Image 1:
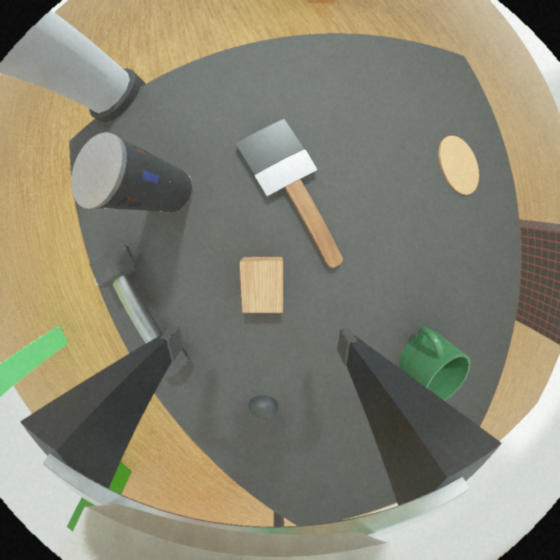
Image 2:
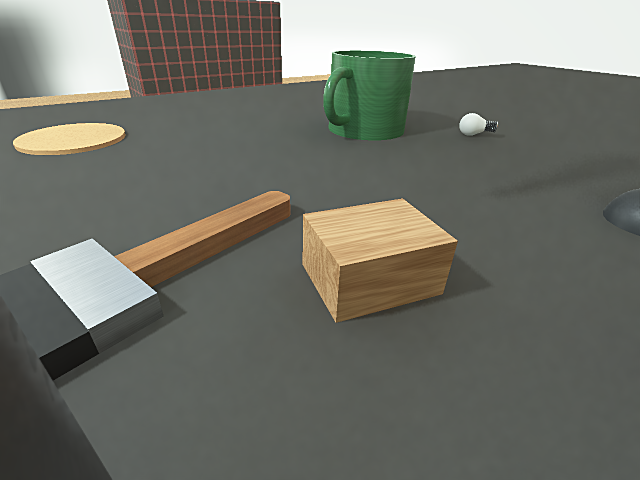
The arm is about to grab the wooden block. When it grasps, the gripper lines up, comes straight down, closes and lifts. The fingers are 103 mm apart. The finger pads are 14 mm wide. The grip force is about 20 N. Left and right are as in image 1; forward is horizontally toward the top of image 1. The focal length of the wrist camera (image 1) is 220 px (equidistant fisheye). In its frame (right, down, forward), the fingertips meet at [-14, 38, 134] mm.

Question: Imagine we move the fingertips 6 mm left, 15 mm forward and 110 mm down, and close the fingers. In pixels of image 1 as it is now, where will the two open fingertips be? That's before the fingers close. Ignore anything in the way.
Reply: [213, 276] and [306, 277]

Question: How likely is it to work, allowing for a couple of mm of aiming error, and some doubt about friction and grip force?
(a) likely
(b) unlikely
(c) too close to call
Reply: a
